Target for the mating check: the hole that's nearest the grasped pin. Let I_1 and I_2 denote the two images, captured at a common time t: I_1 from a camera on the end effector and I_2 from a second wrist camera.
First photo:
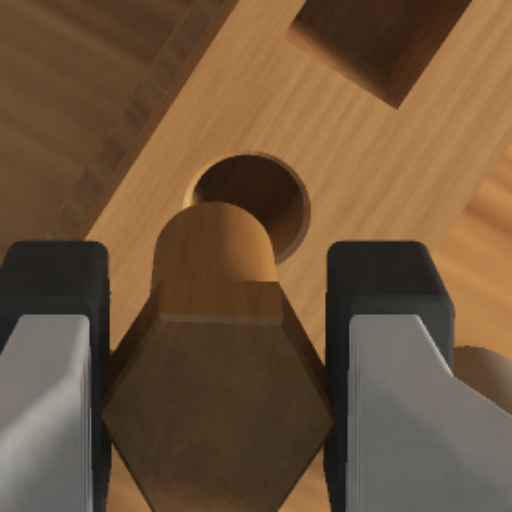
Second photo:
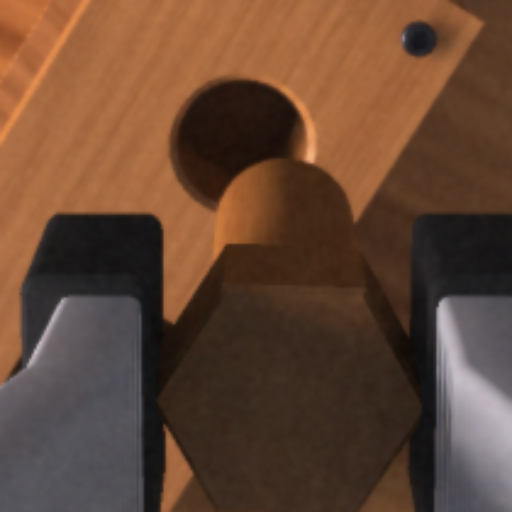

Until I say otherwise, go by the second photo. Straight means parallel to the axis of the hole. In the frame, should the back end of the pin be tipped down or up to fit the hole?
up
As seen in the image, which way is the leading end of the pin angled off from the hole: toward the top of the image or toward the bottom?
top
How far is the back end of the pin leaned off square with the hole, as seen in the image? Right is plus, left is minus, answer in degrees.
-3°
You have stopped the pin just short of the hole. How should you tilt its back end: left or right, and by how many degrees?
Right, 3°
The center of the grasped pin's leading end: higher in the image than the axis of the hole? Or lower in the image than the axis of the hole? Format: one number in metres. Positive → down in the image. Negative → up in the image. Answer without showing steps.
0.0024
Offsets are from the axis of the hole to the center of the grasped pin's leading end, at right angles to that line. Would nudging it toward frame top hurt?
No
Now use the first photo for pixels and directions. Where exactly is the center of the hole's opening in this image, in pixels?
(246, 211)
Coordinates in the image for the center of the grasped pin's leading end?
(213, 259)
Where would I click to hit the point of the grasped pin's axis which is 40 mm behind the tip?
(217, 402)
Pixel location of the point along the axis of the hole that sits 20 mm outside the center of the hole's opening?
(243, 266)
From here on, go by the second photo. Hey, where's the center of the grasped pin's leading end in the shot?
(284, 224)
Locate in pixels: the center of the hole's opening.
(242, 145)
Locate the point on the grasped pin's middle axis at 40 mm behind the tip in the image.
(289, 386)
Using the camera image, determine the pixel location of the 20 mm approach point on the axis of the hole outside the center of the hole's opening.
(249, 190)
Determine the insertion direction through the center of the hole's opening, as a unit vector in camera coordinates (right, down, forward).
[-0.05, -0.15, 0.99]
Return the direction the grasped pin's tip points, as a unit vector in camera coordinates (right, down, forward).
[0.00, -0.19, 0.98]
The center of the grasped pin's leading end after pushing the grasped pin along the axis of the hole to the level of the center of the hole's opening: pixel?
(272, 165)
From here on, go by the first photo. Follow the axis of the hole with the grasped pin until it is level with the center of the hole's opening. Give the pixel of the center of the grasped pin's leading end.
(221, 193)
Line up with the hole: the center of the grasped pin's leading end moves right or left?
Right
